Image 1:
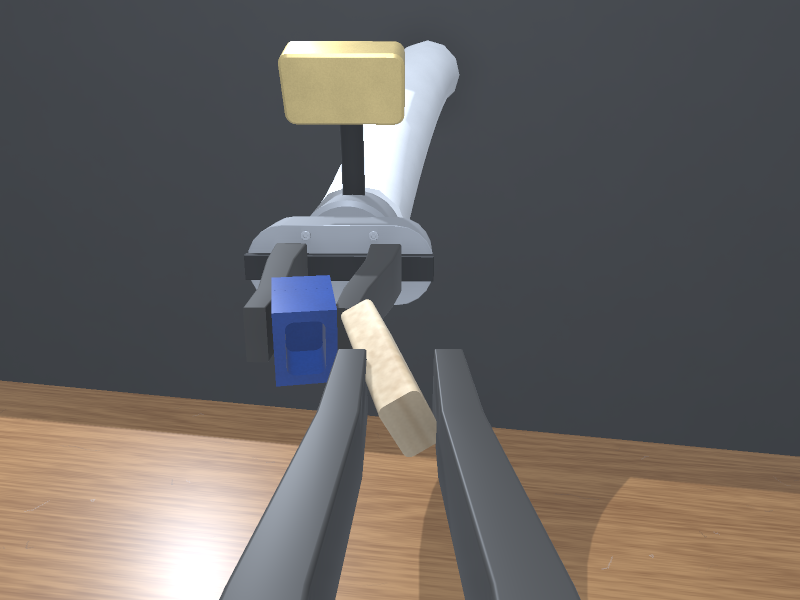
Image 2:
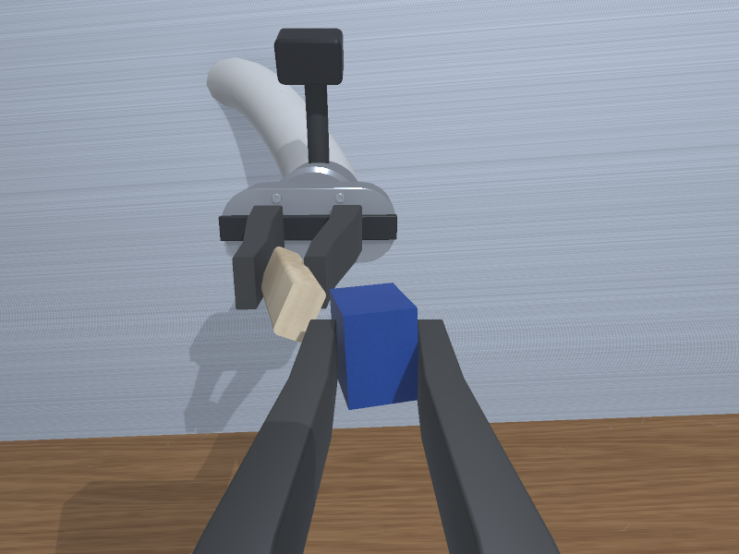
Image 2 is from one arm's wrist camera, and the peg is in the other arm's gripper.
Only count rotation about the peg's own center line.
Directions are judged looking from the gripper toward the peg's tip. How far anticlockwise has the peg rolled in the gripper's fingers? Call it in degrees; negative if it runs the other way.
25.5

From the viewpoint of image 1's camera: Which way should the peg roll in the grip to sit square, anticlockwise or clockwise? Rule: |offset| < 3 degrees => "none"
clockwise

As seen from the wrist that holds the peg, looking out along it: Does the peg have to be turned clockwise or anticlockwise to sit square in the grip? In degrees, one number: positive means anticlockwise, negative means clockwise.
-25.5
